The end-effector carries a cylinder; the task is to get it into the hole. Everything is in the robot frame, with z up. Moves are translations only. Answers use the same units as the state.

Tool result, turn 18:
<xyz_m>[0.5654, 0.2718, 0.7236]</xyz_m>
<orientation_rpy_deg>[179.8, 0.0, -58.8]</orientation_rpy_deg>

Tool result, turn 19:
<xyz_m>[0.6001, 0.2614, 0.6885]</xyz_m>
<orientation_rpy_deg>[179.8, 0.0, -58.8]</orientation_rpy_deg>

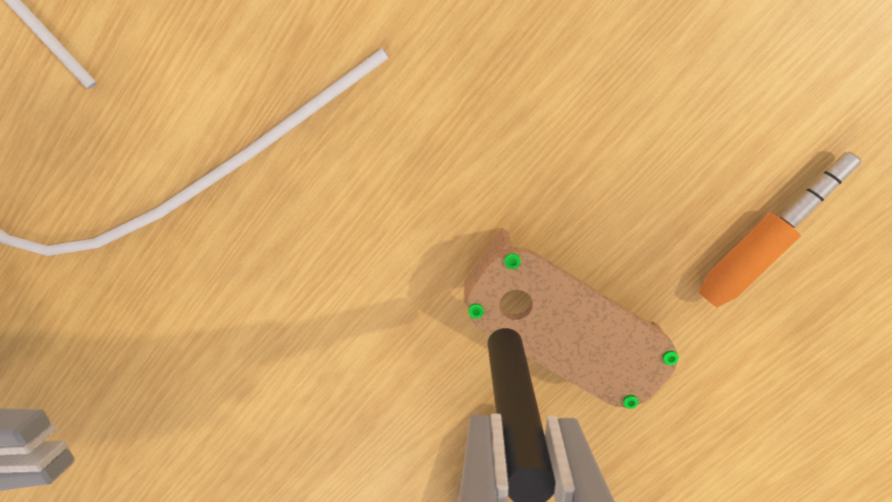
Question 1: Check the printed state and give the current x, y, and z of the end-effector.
[0.6001, 0.2614, 0.6885]

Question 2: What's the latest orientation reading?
[179.8, 0.0, -58.8]
